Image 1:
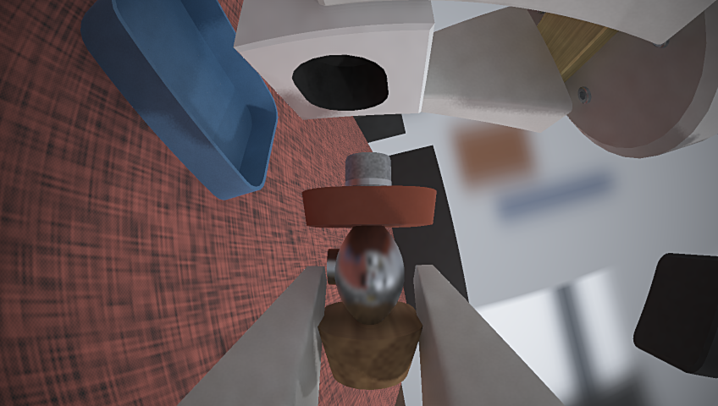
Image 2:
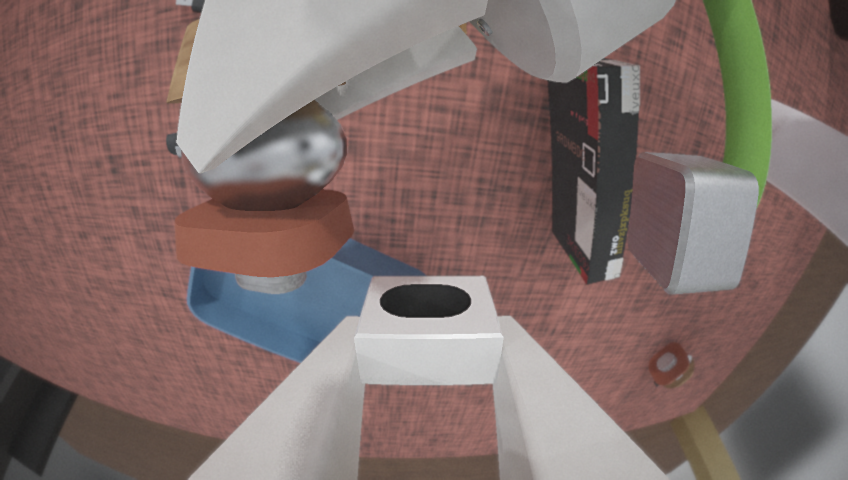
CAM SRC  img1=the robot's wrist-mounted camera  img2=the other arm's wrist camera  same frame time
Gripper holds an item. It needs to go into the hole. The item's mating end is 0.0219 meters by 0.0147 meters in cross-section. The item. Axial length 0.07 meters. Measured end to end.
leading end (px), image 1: (367, 160)
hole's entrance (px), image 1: (343, 87)
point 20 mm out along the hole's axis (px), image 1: (342, 187)
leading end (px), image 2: (271, 280)
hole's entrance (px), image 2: (425, 299)
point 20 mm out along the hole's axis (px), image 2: (424, 230)
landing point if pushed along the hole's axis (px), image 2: (274, 296)
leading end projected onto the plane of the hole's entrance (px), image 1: (367, 144)
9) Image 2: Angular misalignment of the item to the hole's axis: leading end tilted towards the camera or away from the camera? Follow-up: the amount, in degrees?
1° away
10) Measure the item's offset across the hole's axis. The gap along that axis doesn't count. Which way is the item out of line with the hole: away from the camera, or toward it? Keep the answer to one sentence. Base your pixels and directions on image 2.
It is out of line away from the camera.
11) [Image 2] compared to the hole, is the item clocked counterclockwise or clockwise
clockwise
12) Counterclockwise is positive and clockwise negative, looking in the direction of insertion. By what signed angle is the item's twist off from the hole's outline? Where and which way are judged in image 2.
-8°
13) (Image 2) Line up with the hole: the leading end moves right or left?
right
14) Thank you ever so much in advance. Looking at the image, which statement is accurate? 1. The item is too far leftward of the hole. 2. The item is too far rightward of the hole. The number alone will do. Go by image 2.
1
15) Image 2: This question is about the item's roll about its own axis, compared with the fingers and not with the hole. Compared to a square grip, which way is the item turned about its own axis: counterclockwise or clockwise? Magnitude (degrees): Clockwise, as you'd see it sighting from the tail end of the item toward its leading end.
2° clockwise
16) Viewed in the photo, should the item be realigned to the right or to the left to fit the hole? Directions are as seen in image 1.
Left
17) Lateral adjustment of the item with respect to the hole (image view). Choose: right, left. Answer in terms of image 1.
Left
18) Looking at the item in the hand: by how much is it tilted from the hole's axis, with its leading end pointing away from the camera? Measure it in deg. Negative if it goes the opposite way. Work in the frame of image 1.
2
